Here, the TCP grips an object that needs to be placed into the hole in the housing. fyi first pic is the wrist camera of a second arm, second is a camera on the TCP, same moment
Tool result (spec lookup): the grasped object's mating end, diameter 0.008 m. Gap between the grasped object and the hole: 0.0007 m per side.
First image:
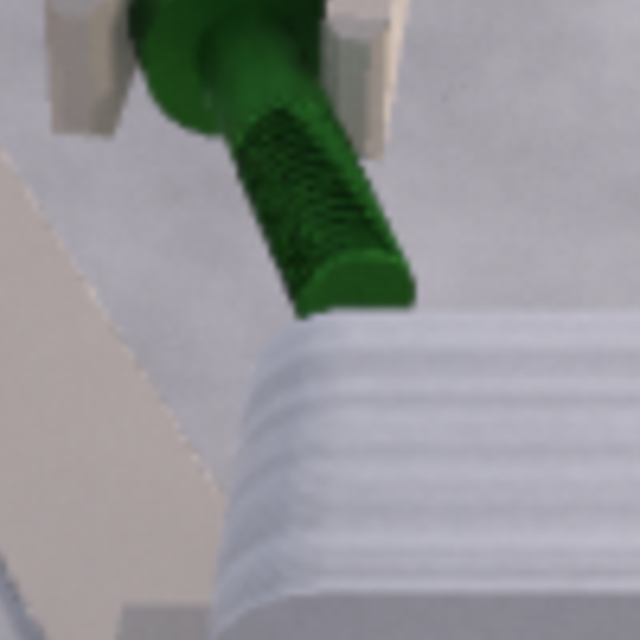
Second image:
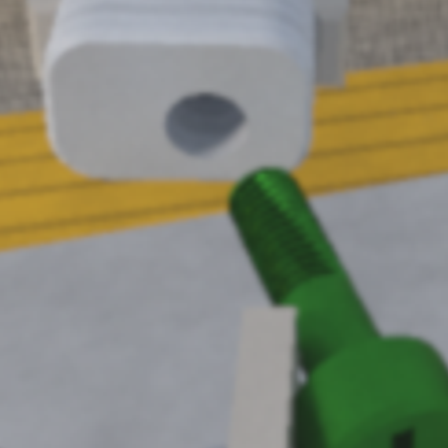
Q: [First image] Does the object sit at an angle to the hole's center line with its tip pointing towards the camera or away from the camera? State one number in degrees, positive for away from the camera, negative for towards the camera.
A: 1
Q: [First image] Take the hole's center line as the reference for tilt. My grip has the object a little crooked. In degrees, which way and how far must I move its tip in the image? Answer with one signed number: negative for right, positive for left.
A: 19°
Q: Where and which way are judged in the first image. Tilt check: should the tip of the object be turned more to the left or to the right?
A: left
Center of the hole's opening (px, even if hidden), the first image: (460, 465)
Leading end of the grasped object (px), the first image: (358, 304)
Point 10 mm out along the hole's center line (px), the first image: (464, 354)
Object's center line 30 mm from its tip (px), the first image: (244, 47)
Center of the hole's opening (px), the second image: (206, 126)
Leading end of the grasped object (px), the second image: (262, 195)
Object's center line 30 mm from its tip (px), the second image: (369, 407)
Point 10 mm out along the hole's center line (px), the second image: (200, 185)
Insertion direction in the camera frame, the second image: [-0.08, -0.57, 0.82]
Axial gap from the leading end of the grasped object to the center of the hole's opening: 13 mm
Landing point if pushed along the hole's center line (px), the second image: (265, 117)
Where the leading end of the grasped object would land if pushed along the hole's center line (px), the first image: (345, 446)
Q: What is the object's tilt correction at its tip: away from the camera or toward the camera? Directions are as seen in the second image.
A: The tip needs 4° toward the camera.
